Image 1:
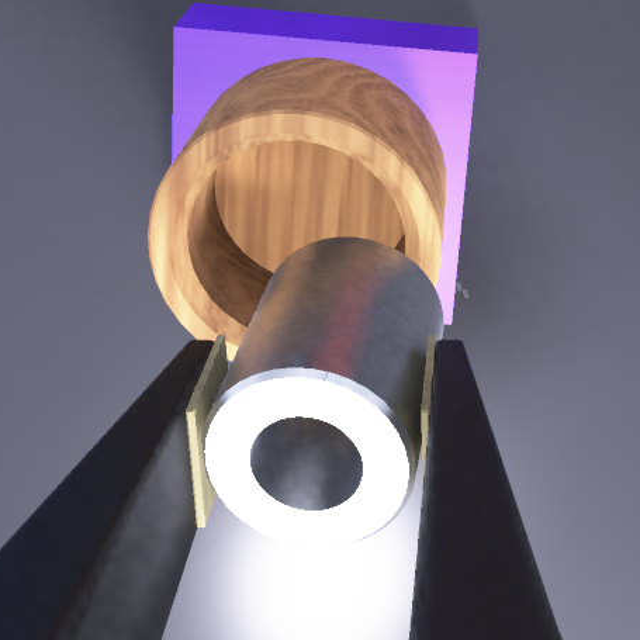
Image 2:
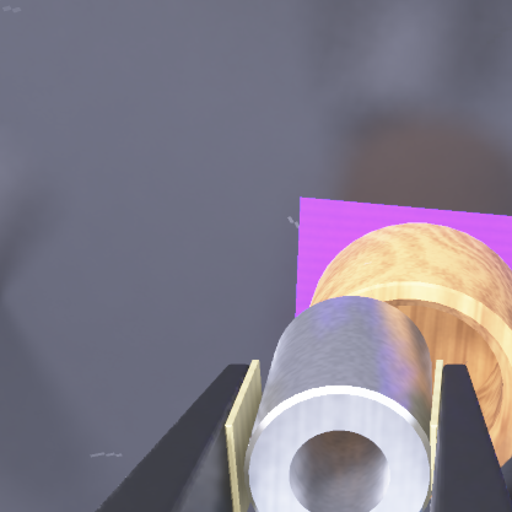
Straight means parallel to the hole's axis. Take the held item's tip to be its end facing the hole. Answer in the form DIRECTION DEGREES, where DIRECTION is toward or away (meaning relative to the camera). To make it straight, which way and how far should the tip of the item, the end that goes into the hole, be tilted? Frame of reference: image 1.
away 5
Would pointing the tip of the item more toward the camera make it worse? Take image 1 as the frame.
Yes
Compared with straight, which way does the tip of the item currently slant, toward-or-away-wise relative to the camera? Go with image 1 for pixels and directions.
Toward the camera
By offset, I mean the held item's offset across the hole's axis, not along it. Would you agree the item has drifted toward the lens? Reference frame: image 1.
No
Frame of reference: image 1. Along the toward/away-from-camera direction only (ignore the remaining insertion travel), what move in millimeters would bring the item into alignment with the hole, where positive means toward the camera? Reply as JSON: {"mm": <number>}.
{"mm": 4.5}
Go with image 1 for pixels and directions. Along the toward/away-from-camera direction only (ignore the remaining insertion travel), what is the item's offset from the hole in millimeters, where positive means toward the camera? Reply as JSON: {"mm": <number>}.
{"mm": -4.5}
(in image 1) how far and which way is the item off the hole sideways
9.4 mm right
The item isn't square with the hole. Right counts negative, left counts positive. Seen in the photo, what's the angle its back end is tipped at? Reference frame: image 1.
3°
